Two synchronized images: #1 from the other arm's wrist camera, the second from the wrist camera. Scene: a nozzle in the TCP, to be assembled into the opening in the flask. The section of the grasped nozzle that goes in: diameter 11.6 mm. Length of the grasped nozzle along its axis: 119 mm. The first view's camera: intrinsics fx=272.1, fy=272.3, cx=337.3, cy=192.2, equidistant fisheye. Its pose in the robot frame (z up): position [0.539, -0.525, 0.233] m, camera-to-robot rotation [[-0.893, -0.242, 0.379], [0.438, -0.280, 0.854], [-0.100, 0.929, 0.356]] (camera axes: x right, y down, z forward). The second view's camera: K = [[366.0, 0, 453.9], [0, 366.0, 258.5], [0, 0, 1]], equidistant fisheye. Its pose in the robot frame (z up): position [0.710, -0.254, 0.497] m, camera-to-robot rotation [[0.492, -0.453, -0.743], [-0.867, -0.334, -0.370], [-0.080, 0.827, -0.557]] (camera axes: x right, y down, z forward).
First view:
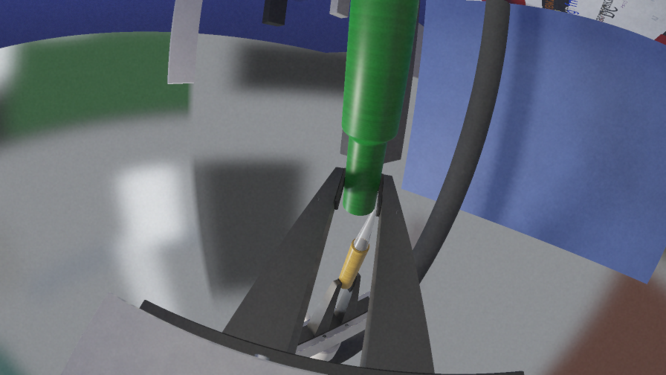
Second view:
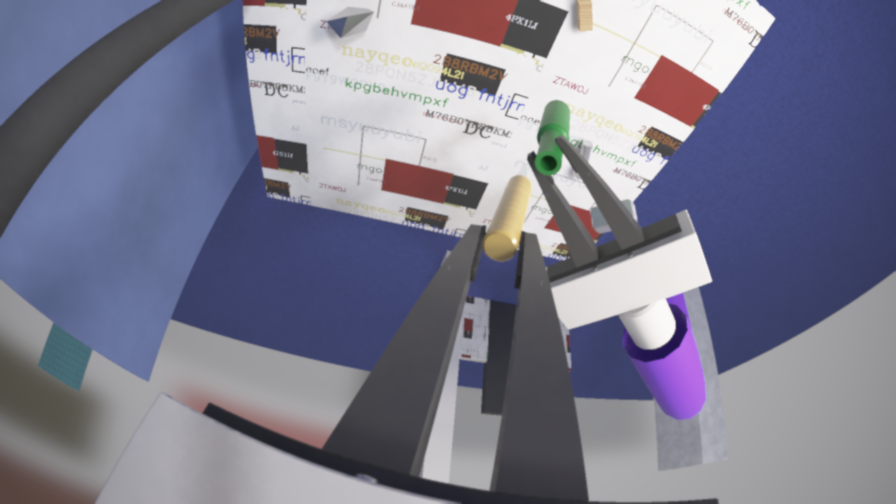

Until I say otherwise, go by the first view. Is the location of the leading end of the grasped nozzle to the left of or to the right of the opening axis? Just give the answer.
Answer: right
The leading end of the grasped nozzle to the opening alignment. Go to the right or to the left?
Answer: left
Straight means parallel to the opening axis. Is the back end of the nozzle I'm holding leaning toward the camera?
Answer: No.
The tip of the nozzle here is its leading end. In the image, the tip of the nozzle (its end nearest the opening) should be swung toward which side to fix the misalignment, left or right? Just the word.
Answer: left
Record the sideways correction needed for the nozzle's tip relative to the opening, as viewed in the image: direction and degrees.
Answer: Left, 6°
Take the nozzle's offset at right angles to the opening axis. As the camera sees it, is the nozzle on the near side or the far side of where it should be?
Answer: the far side
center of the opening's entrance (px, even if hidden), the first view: (358, 204)
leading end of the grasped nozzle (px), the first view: (375, 208)
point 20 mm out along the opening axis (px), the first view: (355, 226)
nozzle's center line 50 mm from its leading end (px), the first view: (359, 247)
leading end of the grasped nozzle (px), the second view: (526, 164)
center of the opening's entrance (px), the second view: (548, 163)
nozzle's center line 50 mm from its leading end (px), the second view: (518, 189)
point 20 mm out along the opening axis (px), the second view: (546, 175)
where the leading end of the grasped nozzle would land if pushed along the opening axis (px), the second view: (528, 159)
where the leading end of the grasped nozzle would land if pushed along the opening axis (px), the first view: (377, 196)
